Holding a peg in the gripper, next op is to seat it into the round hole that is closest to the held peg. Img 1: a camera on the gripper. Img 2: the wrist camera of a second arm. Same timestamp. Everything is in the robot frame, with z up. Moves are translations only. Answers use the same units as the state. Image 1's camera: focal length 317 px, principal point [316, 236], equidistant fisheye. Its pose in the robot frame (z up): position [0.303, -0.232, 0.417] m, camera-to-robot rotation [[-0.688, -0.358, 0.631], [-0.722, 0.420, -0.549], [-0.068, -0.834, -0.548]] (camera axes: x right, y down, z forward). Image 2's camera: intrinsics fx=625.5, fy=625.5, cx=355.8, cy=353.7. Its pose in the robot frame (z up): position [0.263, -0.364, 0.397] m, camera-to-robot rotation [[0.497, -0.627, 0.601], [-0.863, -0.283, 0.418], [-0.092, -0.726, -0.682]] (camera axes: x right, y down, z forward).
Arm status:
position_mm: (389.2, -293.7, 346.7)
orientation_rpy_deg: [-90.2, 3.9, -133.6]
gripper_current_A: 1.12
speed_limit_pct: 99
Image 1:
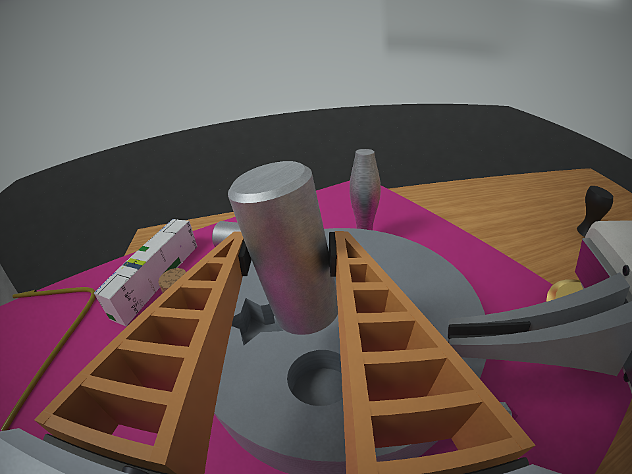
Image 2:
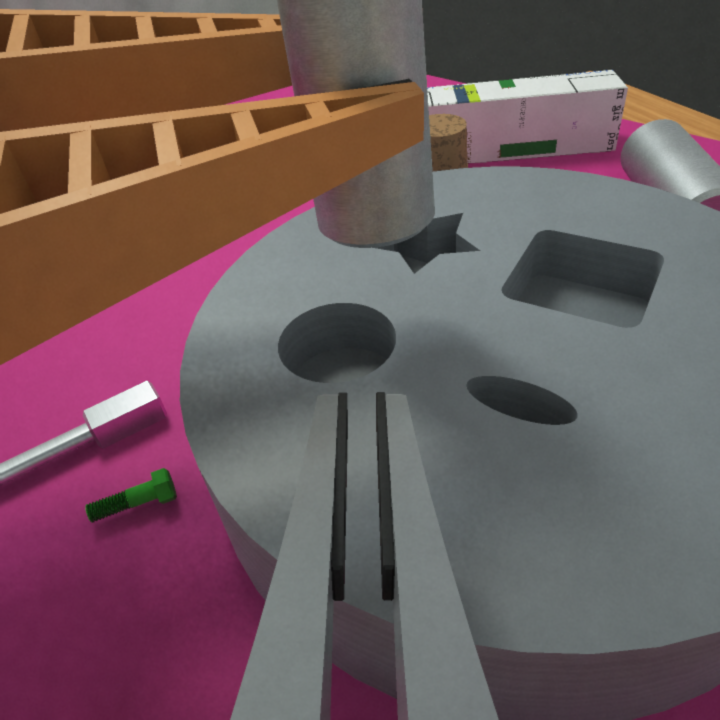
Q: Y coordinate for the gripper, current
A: -293.7
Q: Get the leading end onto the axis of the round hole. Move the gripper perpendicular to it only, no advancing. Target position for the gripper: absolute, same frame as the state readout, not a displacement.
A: (375.4, -285.9, 346.7)
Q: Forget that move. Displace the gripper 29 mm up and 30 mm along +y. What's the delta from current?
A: (0.0, 30.0, 29.0)
